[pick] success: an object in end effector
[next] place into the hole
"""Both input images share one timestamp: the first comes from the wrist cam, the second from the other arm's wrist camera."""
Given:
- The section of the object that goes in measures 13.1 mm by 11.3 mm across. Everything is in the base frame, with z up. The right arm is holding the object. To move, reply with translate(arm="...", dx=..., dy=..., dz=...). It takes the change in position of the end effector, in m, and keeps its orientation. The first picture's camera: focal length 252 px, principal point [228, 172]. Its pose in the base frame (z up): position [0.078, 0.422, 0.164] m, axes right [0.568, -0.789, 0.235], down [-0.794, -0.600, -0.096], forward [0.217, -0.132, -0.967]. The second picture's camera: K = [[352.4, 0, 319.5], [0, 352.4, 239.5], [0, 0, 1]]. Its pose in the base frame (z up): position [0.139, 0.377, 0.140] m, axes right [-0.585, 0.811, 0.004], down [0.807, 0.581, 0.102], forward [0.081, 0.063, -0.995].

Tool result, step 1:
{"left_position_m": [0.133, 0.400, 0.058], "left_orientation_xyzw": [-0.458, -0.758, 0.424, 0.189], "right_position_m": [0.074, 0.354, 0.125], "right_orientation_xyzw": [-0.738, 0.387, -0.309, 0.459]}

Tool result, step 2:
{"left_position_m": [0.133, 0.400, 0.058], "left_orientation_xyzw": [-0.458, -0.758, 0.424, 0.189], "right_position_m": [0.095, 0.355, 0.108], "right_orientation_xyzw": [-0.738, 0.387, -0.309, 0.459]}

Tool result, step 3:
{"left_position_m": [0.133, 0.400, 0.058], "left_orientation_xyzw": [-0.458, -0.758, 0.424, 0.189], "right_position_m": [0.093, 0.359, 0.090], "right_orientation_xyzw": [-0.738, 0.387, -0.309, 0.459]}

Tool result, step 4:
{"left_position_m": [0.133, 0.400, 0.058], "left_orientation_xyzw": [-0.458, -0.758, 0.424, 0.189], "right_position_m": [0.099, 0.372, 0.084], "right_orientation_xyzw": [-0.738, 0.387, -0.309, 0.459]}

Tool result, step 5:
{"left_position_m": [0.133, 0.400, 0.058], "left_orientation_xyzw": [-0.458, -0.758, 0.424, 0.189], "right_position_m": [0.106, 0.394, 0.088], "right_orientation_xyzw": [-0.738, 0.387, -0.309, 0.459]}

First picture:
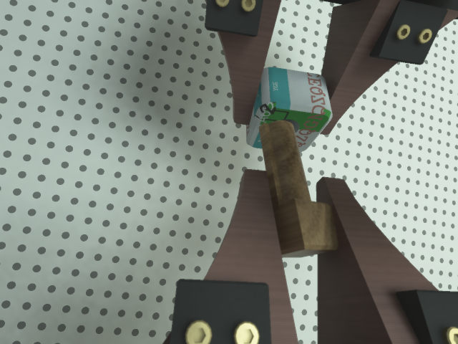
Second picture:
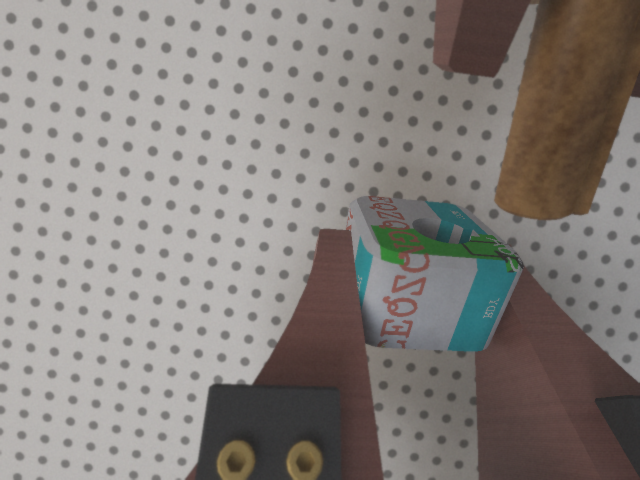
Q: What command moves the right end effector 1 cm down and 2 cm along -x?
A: translate(arm="right", dx=-0.020, dy=0.000, dz=-0.010)
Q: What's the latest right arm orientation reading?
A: [-0.738, 0.387, -0.309, 0.459]
